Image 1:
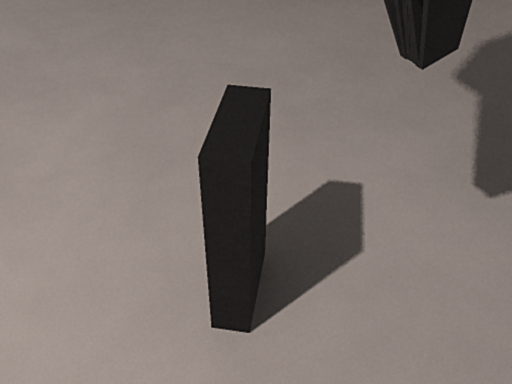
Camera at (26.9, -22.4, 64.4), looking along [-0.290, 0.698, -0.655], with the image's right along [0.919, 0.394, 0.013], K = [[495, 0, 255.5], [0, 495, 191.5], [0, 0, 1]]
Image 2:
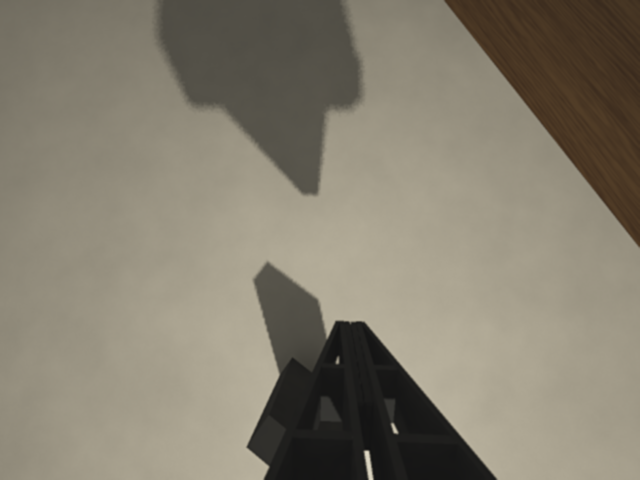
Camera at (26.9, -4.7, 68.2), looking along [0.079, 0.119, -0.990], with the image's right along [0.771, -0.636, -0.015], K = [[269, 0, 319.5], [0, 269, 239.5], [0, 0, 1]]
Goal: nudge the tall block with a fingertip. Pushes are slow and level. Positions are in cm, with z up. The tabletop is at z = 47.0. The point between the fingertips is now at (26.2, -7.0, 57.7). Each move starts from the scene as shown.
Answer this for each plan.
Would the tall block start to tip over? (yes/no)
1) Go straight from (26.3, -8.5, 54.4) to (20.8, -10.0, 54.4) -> yes
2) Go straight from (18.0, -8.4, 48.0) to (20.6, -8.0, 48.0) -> no
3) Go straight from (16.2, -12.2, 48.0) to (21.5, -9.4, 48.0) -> no
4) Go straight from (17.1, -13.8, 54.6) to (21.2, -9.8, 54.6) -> yes
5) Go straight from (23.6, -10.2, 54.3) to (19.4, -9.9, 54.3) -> yes
